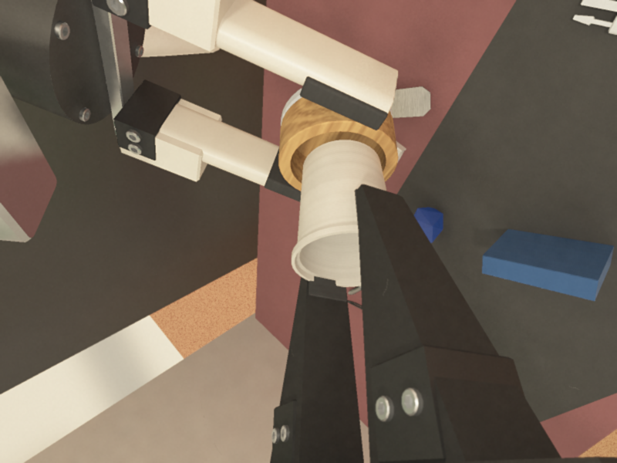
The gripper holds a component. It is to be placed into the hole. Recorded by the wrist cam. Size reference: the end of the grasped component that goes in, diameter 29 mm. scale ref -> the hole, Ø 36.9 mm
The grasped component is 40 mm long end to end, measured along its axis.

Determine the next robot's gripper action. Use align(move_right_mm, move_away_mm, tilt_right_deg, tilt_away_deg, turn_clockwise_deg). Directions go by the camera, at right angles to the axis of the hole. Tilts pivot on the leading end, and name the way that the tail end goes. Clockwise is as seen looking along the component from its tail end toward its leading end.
align(-1.3, 2.6, -1, 5, 0)
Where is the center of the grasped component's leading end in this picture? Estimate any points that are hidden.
(341, 169)
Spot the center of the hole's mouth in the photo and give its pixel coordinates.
(337, 165)
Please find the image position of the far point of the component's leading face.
(342, 194)
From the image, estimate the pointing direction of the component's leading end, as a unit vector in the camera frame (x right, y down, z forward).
[0.00, -0.83, 0.56]
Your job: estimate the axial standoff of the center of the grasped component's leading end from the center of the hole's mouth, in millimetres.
4.0
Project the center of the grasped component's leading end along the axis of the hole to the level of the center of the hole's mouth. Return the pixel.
(341, 161)
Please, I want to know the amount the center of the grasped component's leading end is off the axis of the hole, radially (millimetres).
2.9
